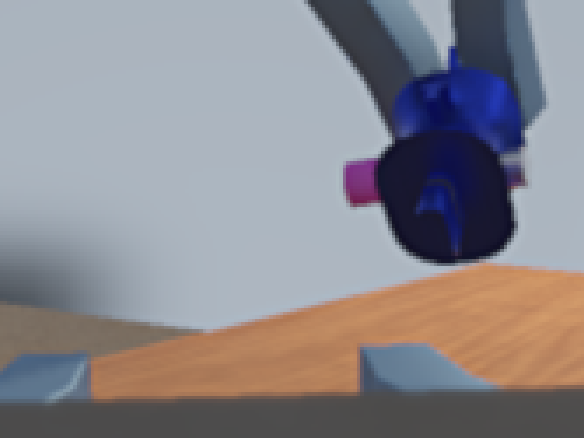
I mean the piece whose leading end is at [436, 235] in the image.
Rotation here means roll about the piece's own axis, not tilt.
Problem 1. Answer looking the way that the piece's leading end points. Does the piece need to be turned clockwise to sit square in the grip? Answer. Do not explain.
yes
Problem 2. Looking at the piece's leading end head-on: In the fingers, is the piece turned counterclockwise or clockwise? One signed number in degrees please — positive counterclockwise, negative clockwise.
-11
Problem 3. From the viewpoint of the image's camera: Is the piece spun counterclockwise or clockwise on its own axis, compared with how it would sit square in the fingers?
clockwise
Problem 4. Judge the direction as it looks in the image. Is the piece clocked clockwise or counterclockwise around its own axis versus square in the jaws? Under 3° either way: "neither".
clockwise
